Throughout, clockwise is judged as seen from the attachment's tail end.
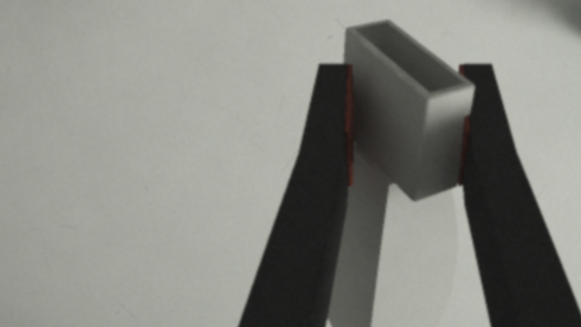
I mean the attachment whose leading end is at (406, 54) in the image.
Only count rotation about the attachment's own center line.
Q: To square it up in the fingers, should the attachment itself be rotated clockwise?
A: no
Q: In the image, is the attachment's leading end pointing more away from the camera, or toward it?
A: toward
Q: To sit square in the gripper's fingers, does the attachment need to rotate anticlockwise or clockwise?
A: anticlockwise
